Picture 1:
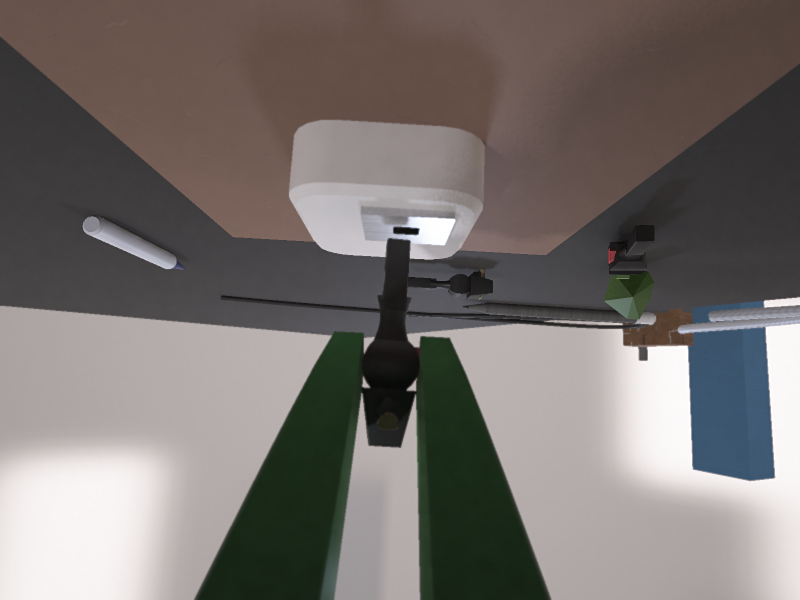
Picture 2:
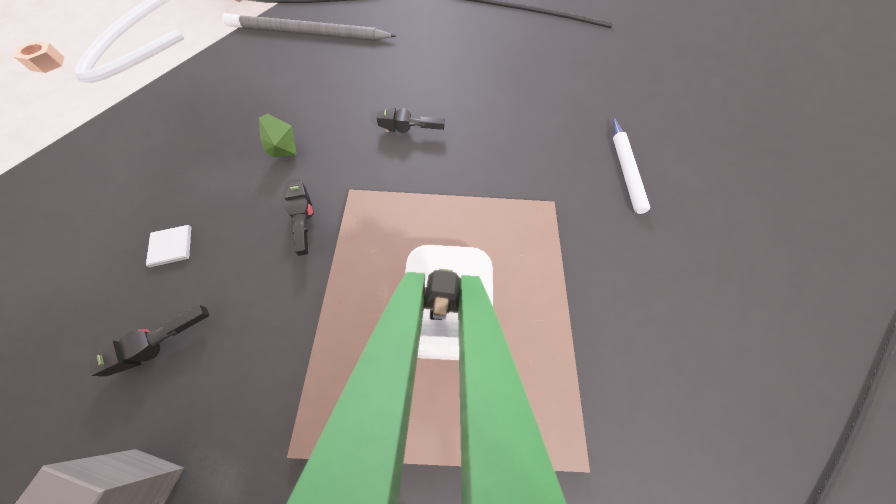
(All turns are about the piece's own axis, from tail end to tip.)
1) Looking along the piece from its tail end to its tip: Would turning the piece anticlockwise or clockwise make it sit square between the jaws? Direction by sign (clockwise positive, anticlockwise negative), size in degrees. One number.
-4

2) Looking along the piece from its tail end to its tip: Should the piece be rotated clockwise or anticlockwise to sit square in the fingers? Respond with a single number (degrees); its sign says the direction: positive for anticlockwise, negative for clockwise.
4
